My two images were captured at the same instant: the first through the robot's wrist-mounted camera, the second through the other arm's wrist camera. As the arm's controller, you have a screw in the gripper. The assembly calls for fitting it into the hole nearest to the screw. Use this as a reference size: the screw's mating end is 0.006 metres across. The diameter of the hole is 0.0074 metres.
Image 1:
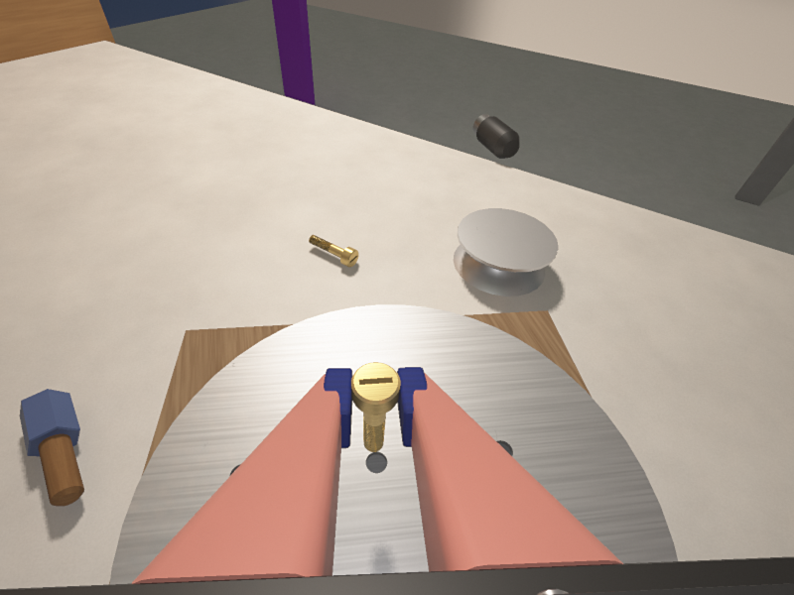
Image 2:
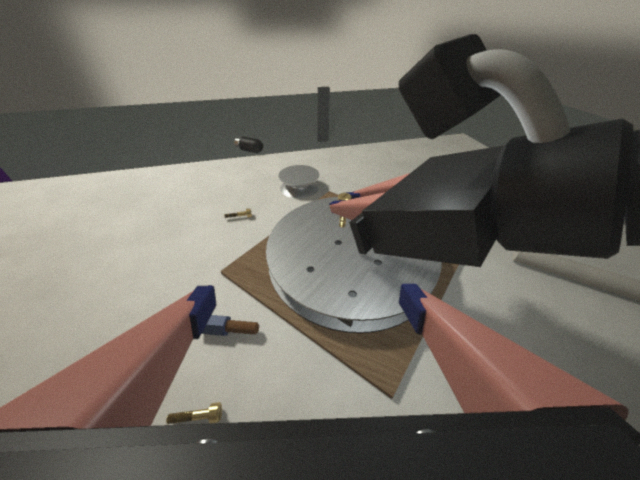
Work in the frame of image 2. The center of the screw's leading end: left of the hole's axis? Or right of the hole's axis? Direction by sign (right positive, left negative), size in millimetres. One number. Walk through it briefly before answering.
Tip at x=342, y=225, hole at x=338, y=242
Gap along the axis ≈ 24.8 mm
Pushed straight in, it lands at x=340, y=245
Its miss has a component of 2.7 px right
Scale that way ≈ 1.01 px/mm
Offset = 2.7 / 1.01 = 2.7 mm
Answer: 2.7
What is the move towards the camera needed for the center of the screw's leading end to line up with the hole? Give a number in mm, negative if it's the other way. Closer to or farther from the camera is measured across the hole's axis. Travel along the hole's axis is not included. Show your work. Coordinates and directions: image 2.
Image 2: tip at x=342, y=225, hole at x=338, y=242
Image 1: tip at x=373, y=442, hole at x=376, y=462
Let g be the gap along the axis, d the offset away from image 2's camera, and s the offset to the right in image 2
s ≈ 2.7 mm
In image 2 it looks 15.7 mm out along the axis: 0.73 g + 0.68 d = 15.7
In image 1 it looks -1.2 mm across the axis (right is positive): 0.77 d + 0.63 s = -1.2
Solving: g = 25.0 mm, d = -3.8 mm
Answer: -3.8
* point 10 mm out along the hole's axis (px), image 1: x=377, y=449
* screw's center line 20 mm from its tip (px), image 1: x=374, y=408
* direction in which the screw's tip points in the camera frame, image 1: [-0.05, 0.69, 0.72]
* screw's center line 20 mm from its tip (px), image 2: x=343, y=208
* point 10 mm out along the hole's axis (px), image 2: x=338, y=235
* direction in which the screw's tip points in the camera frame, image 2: [0.00, 0.74, 0.67]
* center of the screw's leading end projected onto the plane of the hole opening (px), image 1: x=372, y=475
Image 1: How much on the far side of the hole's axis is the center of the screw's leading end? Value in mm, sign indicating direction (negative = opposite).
-4.4
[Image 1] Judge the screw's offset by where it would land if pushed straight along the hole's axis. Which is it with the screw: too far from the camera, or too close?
Too close to the camera, 4.4 mm.
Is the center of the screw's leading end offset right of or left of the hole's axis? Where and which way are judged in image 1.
left
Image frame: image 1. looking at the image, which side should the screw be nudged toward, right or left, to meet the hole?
right
